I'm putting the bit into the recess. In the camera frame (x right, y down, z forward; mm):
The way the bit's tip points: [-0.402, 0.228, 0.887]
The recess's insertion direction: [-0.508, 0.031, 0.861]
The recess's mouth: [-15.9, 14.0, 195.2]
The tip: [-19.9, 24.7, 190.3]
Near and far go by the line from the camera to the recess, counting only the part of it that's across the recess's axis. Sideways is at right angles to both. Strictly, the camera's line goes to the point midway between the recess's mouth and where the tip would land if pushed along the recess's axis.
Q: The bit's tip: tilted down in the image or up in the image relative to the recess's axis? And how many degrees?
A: Down, 10°

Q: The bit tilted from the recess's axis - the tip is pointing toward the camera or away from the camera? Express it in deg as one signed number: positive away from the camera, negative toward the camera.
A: 8

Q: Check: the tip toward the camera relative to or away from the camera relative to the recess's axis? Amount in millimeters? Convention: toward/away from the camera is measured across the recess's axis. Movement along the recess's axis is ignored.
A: Toward, 4.1 mm

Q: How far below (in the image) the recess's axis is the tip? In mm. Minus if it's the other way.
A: 11.6
